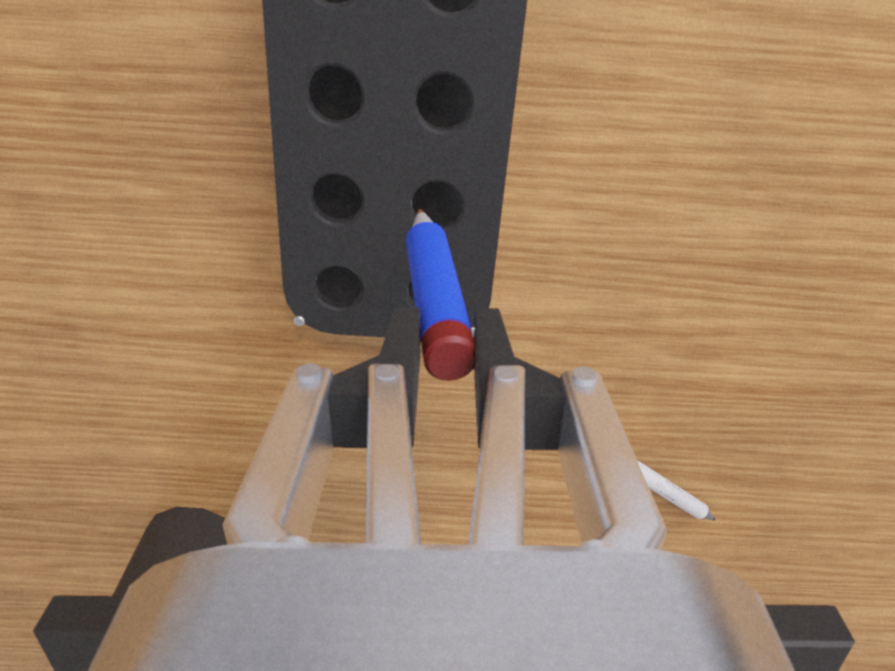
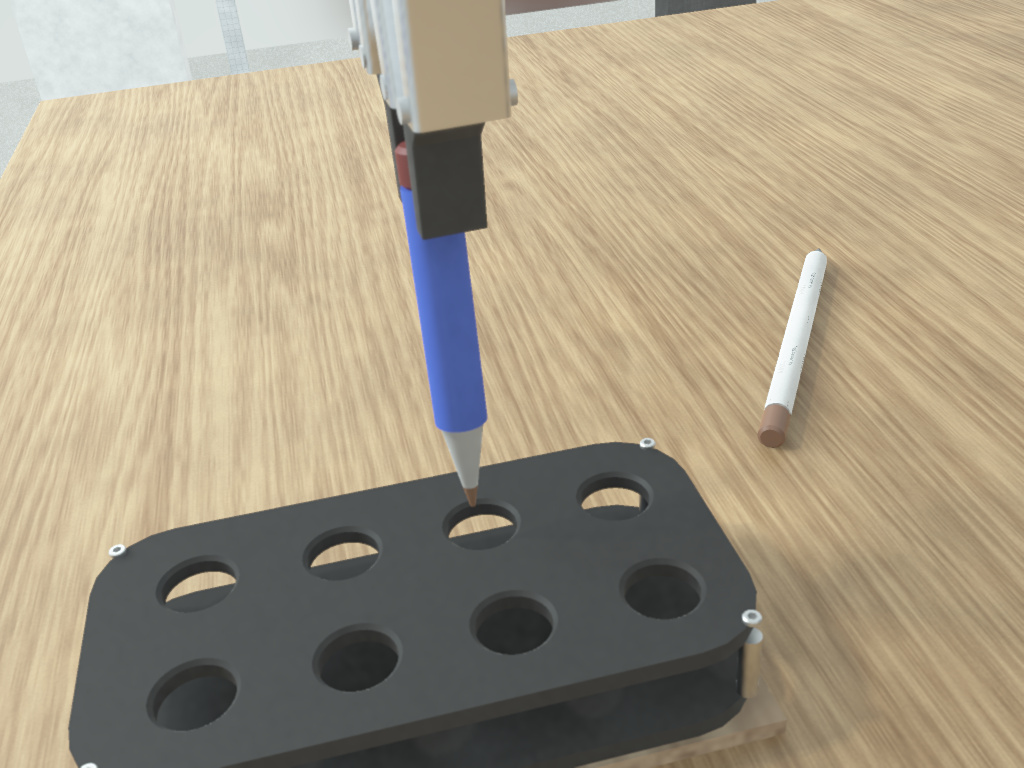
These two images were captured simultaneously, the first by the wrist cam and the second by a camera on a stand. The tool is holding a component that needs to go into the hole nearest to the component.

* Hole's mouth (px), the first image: (436, 206)
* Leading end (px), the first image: (420, 211)
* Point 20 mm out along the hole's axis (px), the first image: (435, 229)
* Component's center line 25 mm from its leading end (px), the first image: (426, 243)
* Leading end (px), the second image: (473, 505)
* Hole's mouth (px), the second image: (481, 523)
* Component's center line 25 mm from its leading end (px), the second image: (460, 412)
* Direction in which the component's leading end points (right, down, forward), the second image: [0.10, 0.89, 0.44]
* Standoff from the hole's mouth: 10.5 mm
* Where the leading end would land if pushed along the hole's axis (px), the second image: (477, 538)
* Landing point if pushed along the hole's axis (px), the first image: (421, 199)
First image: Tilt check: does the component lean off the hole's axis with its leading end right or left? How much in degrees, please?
7 deg left
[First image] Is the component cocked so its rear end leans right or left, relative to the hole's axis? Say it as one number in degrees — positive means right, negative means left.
7
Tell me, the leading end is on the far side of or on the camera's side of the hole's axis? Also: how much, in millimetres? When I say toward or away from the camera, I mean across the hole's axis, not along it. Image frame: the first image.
2.1 mm to the camera's side
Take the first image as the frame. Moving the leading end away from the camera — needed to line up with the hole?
Yes
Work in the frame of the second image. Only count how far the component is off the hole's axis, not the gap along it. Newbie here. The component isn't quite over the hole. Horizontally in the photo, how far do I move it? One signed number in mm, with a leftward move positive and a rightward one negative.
-1.5 mm
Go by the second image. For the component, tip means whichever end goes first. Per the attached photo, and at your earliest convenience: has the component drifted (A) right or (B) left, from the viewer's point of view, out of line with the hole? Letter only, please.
B
